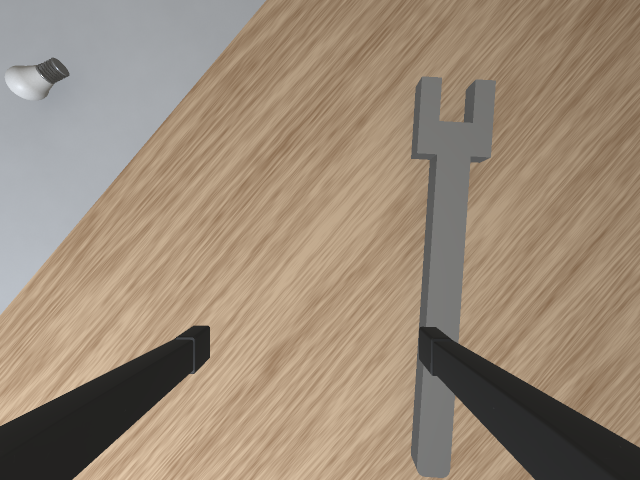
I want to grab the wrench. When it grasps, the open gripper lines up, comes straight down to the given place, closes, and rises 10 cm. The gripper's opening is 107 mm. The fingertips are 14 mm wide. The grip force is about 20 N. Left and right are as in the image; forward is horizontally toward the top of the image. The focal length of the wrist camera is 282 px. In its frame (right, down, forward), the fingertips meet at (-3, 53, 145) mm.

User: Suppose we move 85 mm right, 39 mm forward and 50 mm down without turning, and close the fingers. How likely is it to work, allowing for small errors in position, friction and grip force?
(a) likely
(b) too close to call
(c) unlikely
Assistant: a

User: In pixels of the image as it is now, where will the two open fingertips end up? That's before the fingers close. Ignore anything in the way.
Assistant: (362, 259) and (519, 260)

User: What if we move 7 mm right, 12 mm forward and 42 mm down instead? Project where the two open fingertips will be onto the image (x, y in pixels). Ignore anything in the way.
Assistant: (246, 300) and (408, 301)

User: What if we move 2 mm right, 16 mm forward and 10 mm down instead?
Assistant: (220, 306) and (416, 307)

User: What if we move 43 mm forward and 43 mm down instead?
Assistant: (236, 254) and (396, 255)

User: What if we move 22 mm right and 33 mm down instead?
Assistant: (266, 323) and (436, 324)
